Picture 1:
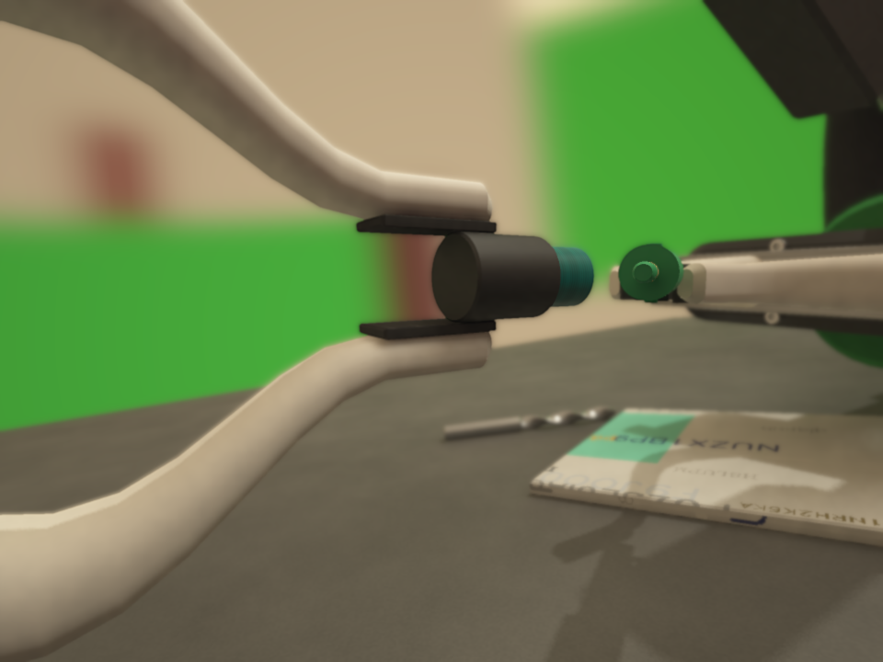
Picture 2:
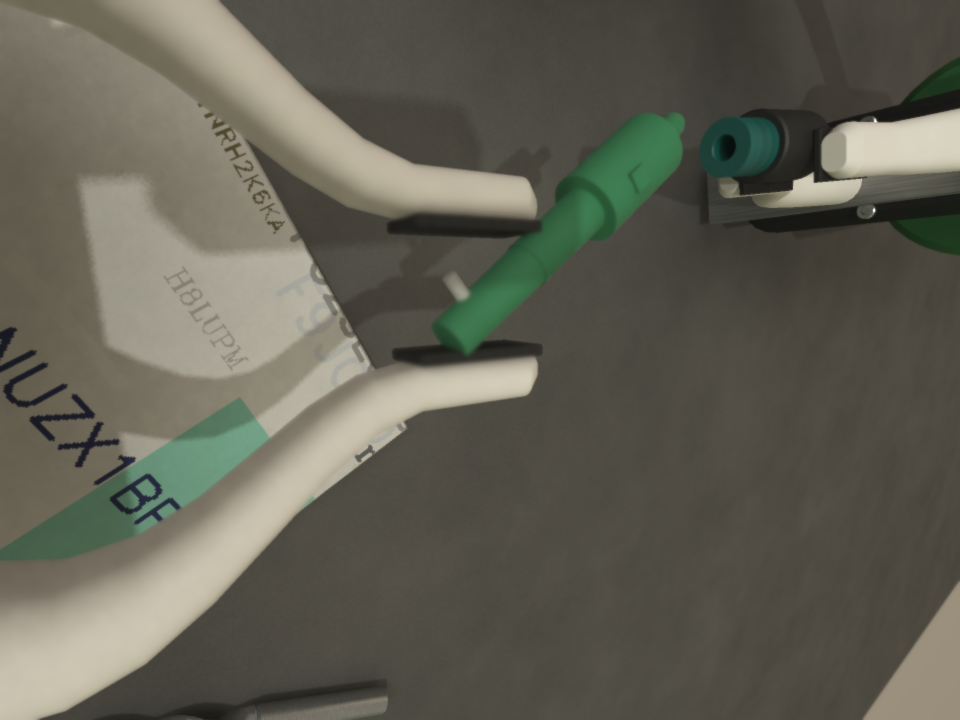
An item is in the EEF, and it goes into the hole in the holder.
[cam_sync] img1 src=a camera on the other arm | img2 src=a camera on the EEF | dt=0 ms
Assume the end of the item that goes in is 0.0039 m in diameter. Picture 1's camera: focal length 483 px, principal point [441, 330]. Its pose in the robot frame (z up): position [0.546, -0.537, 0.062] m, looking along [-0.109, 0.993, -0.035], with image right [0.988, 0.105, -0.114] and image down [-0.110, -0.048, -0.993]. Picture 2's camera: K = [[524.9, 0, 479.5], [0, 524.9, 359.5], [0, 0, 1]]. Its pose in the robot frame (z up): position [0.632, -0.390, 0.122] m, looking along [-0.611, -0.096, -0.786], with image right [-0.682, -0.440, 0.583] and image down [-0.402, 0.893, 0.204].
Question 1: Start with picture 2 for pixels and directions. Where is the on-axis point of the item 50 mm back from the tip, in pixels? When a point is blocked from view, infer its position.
[472, 317]
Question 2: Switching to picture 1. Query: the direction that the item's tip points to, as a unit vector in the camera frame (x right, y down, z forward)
[-0.48, 0.11, -0.87]
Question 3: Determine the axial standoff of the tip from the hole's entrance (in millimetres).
13.7 mm
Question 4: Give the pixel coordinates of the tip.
[643, 272]
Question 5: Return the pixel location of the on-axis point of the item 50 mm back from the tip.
[665, 272]
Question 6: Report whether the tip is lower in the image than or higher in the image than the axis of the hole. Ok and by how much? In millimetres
higher, 0.8 mm
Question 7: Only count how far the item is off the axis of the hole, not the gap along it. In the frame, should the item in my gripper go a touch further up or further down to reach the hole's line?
down
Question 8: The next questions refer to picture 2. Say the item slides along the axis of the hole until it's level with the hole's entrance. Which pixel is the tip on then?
[726, 122]
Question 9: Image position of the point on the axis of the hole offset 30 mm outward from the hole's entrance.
[602, 151]
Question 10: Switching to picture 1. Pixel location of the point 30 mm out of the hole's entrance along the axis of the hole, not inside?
[676, 276]
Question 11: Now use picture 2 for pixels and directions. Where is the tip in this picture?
[676, 121]
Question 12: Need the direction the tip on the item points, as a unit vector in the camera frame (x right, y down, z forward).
[0.66, -0.67, 0.34]
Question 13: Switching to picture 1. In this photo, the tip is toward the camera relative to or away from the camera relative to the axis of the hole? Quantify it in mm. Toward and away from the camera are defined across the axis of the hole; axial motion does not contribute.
toward, 4.1 mm
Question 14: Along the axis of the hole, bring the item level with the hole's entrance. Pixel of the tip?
[590, 272]
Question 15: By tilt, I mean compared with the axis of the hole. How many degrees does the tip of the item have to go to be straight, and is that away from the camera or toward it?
30°, away from the camera
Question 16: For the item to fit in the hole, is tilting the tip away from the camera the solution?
Yes
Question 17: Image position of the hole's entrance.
[570, 277]
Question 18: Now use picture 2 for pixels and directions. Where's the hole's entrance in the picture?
[723, 148]
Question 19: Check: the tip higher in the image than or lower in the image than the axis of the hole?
higher
